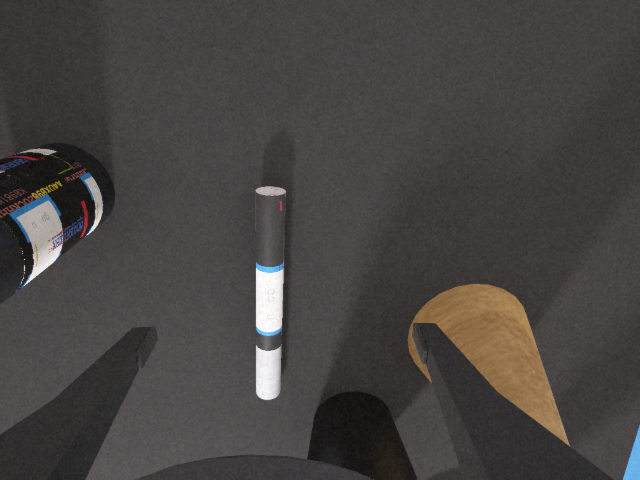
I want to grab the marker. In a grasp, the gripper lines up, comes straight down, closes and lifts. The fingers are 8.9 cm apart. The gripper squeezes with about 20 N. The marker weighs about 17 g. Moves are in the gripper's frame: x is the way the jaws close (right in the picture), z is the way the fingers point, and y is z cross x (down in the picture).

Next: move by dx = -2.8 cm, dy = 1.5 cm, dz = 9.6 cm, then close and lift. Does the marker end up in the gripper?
Yes

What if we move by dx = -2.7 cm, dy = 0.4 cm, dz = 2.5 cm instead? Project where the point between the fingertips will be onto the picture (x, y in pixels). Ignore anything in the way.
(224, 302)

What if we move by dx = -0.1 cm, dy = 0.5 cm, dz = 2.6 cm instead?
(287, 302)

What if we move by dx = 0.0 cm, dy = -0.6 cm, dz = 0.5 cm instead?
(285, 308)

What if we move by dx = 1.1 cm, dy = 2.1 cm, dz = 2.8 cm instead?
(317, 330)
